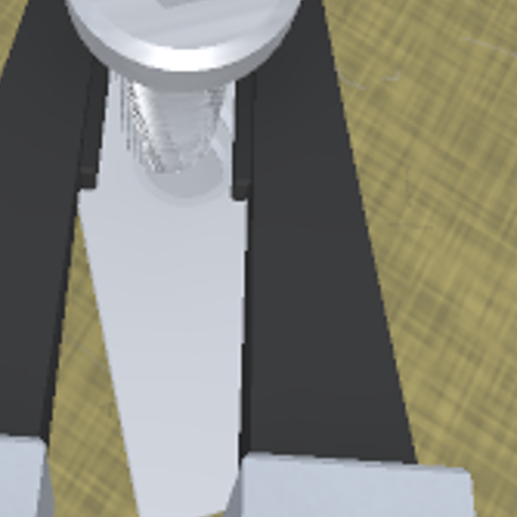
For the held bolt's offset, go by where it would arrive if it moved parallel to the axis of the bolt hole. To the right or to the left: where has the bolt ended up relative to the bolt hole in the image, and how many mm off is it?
To the left, 3.9 mm
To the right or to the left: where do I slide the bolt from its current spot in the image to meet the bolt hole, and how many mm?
To the right, 3.9 mm
